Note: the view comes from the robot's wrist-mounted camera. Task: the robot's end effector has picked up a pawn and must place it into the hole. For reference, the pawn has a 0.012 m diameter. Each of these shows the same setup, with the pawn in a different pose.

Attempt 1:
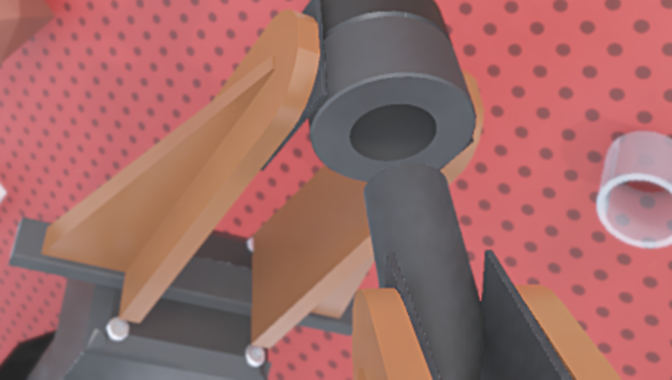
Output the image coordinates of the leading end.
[404, 187]
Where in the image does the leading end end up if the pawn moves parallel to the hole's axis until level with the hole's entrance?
[392, 133]

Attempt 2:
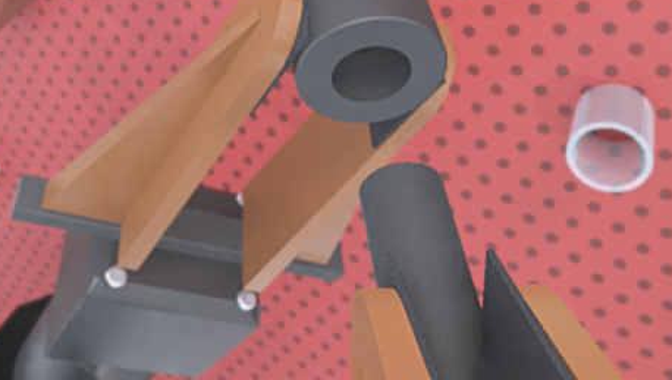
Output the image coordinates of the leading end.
[399, 185]
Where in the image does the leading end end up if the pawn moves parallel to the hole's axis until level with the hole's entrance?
[372, 72]

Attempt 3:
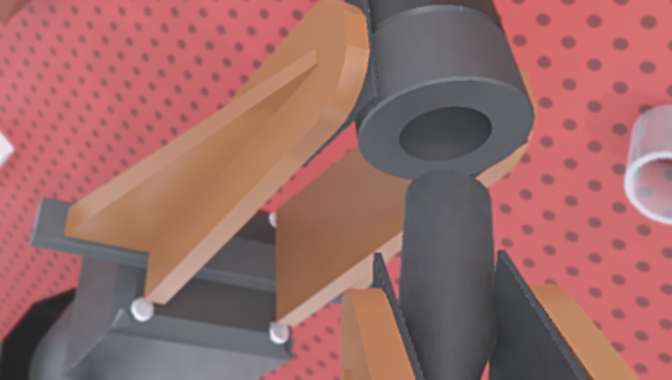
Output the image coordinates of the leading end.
[447, 197]
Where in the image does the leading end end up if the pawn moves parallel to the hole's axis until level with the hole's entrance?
[437, 155]

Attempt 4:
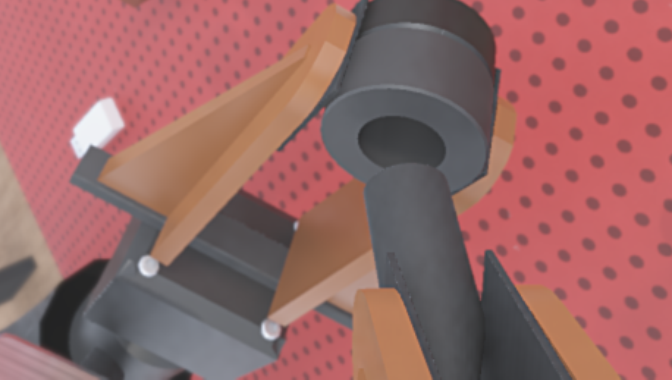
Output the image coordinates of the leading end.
[404, 187]
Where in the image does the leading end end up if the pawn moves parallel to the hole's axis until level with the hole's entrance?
[412, 143]

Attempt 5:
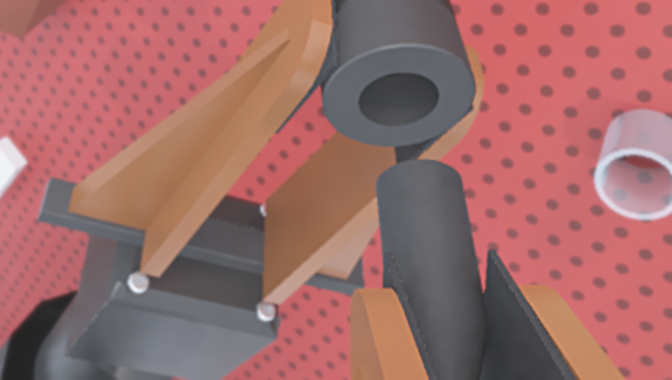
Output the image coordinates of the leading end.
[418, 181]
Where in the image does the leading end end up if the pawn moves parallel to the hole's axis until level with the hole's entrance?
[397, 79]

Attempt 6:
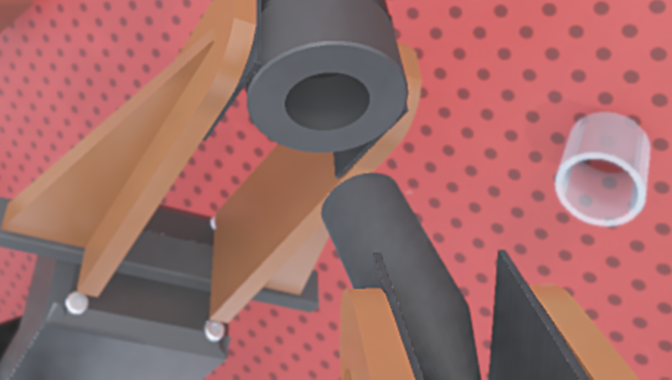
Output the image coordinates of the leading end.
[358, 200]
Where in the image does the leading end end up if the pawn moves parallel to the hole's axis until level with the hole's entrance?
[345, 118]

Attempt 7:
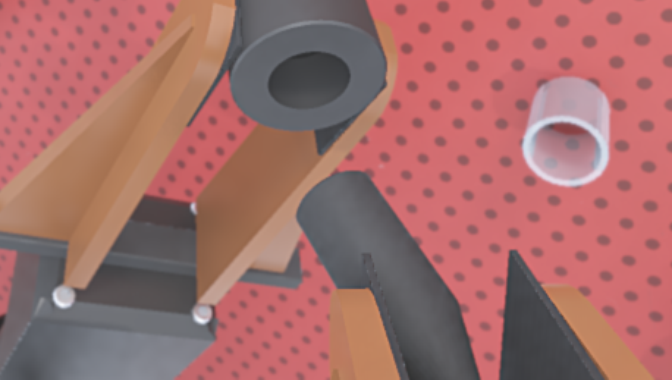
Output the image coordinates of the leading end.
[331, 196]
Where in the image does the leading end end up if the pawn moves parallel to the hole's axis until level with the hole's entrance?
[308, 89]

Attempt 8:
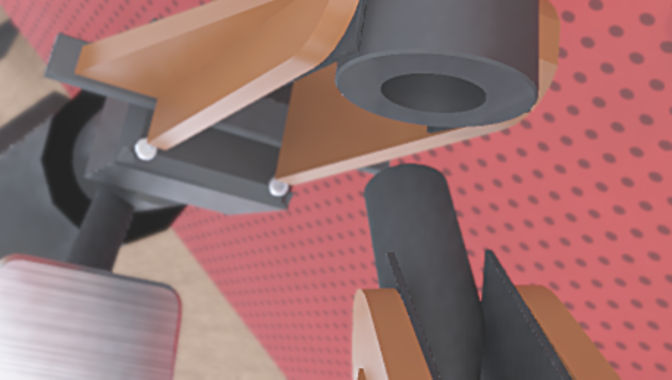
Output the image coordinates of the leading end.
[404, 187]
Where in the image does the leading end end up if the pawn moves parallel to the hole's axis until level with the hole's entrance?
[409, 129]
